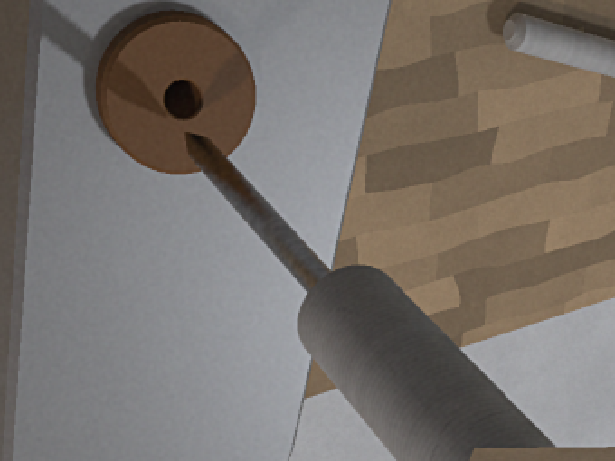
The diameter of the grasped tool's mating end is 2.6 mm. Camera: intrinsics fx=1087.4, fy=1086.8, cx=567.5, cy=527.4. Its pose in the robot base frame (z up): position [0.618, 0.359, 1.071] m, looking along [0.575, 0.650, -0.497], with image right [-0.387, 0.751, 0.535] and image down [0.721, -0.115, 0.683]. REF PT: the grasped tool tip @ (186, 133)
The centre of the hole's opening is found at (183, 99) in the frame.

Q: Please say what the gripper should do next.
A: Swing the grasped tool's rear end 2 degrees right, pivoting on its tip. Shift the grasped tool 1.0 mm right and 2.5 mm up in the image. Then push it straight in.

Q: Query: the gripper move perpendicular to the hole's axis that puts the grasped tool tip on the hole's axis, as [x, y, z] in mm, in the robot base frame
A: [-2.7, -0.1, -0.4]

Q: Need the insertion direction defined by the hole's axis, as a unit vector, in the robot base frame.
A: [0.13, 0.00, -0.99]

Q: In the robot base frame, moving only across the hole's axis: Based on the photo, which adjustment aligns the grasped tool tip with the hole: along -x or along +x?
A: -x

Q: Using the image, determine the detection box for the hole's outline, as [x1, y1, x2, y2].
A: [164, 80, 201, 118]

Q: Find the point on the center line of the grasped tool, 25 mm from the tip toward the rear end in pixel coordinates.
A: (288, 247)

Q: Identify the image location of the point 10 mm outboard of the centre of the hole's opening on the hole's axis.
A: (224, 138)

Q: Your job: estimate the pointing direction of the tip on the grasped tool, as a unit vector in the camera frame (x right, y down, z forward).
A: [-0.55, -0.60, 0.59]

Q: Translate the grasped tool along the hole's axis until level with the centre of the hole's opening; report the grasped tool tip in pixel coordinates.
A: (180, 127)

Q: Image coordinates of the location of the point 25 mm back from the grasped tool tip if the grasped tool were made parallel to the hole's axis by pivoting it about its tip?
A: (299, 244)
